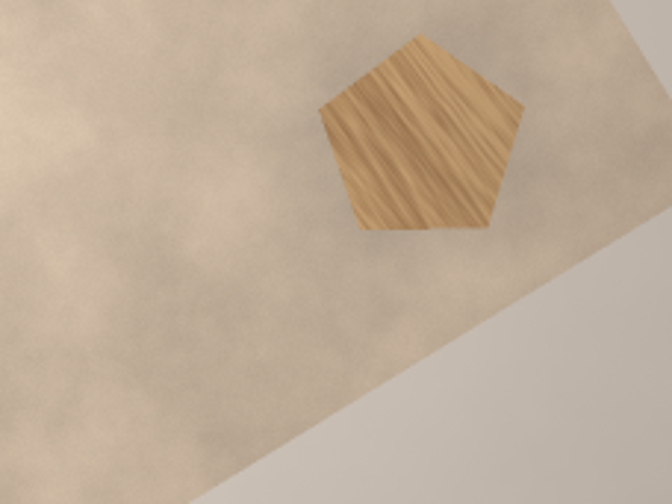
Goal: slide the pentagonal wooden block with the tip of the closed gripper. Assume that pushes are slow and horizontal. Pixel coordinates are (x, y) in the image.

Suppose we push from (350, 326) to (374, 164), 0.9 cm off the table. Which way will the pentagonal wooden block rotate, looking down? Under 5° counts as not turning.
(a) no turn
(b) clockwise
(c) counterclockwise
b
